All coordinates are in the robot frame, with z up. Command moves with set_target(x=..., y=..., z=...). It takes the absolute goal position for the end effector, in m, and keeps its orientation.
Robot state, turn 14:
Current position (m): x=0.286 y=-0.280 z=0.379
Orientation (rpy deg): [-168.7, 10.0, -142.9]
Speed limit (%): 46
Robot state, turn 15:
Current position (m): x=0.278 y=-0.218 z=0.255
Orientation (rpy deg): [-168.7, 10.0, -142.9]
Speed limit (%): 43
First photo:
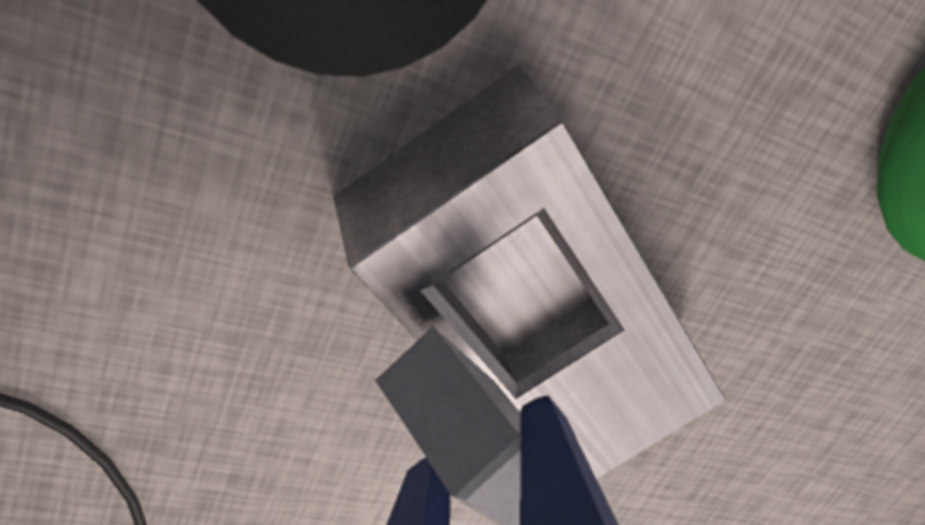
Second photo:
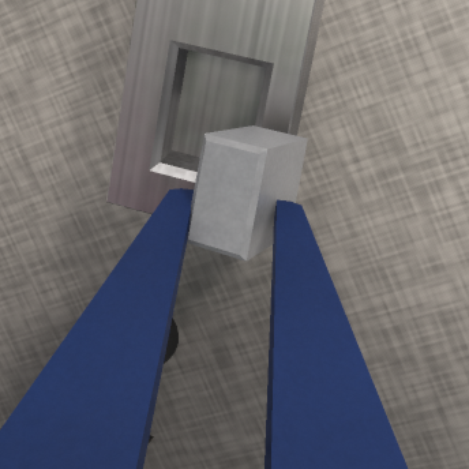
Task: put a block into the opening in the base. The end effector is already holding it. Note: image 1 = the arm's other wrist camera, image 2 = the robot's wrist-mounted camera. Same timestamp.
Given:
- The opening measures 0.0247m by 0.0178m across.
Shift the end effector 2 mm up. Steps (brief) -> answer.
Now at x=0.278 y=-0.218 z=0.255
Move by x=0.000 y=0.000 z=0.002
x: 0.278 + 0.000 = 0.278
y: -0.218 + 0.000 = -0.218
z: 0.255 + 0.002 = 0.257
Final answer: set_target(x=0.278, y=-0.218, z=0.257)

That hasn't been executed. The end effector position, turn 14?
x=0.286 y=-0.280 z=0.379

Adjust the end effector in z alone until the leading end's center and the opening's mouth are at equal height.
set_target(x=0.278, y=-0.218, z=0.247)
